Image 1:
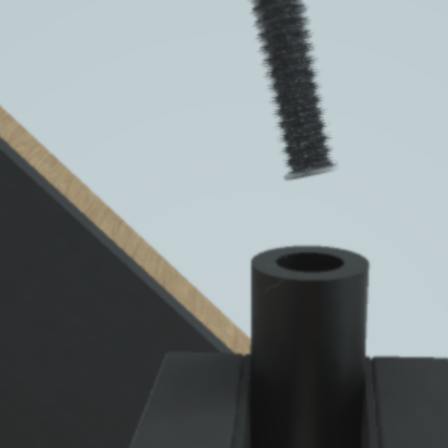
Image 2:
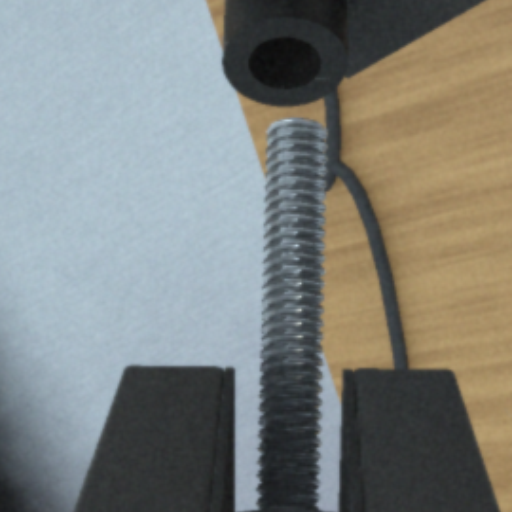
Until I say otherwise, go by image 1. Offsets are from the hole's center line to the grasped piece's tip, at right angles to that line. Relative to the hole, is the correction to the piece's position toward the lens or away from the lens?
Away from the lens
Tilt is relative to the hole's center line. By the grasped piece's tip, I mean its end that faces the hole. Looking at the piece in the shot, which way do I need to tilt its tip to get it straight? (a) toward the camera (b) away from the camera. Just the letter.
b
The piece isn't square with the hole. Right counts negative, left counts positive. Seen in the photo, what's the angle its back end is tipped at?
13°
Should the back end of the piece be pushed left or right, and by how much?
Right, 13°
